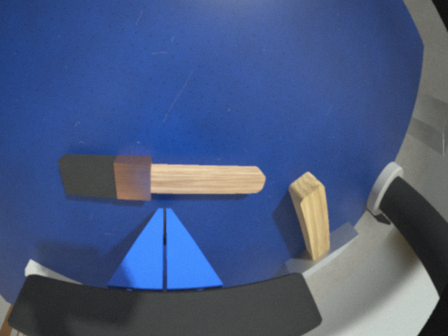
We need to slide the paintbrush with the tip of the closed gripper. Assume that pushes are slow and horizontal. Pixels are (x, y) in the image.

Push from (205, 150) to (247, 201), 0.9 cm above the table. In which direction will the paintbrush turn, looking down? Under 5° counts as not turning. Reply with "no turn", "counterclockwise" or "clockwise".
clockwise
